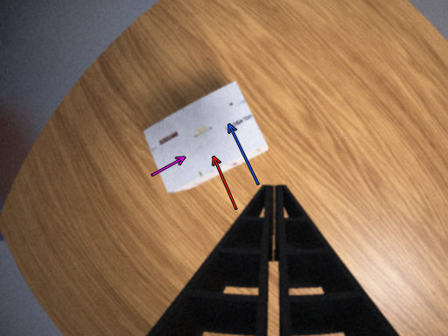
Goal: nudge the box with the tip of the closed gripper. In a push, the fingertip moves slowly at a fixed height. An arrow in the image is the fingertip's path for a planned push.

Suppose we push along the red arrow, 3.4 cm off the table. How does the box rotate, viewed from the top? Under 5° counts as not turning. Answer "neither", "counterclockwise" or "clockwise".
neither
